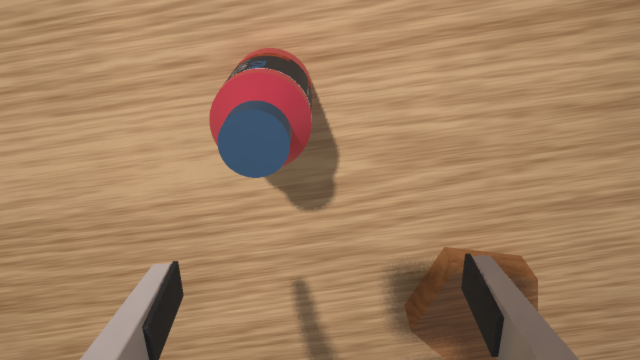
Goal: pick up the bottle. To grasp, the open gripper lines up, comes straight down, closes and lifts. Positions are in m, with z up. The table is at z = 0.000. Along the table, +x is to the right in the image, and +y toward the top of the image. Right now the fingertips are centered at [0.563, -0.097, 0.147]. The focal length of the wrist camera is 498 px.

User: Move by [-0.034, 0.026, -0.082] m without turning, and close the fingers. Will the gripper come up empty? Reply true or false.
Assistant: false

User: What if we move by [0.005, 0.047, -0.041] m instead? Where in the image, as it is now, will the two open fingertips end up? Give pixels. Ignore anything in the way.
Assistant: [211, 90] and [461, 83]

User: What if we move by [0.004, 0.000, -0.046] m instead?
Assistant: [222, 207] and [441, 202]

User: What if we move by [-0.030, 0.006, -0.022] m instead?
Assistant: [106, 225] and [357, 218]

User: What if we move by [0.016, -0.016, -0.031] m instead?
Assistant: [249, 264] and [477, 258]

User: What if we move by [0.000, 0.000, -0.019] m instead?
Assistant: [195, 245] and [447, 238]

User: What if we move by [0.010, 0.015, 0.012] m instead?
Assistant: [203, 258] and [520, 250]

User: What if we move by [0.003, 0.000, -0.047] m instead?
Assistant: [220, 206] and [438, 200]
